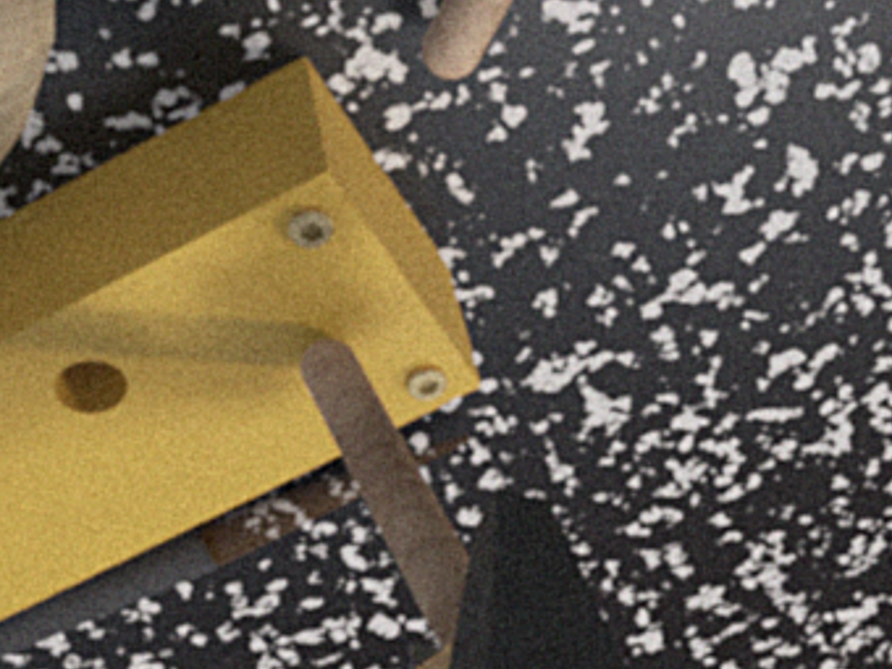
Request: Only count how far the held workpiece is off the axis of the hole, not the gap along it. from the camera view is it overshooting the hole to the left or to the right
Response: to the right
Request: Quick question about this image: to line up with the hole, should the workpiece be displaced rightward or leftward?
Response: It should be displaced leftward.
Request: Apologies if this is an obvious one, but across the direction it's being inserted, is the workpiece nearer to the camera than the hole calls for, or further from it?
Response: nearer
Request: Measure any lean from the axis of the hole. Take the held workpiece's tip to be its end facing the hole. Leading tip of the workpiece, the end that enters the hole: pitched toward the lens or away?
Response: Toward the lens
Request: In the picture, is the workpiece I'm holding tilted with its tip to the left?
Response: Yes
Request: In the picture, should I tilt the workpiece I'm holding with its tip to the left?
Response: No
